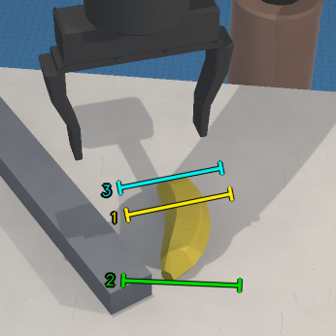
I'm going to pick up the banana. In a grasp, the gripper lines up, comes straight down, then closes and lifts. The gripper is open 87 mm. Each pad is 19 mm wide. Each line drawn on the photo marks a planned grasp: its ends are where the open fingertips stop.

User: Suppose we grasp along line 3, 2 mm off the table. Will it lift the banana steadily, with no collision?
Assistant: No
